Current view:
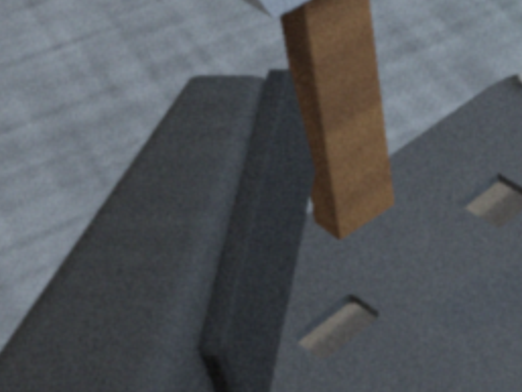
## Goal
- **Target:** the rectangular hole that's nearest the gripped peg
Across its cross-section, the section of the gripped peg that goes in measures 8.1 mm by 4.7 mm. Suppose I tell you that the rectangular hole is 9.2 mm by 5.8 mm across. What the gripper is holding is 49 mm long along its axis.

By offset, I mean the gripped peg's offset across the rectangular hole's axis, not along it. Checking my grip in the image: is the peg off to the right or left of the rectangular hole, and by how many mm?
Right, 4.6 mm

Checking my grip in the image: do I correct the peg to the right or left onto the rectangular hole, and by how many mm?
Left, 4.6 mm

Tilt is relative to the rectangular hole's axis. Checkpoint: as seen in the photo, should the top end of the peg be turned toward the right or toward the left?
left
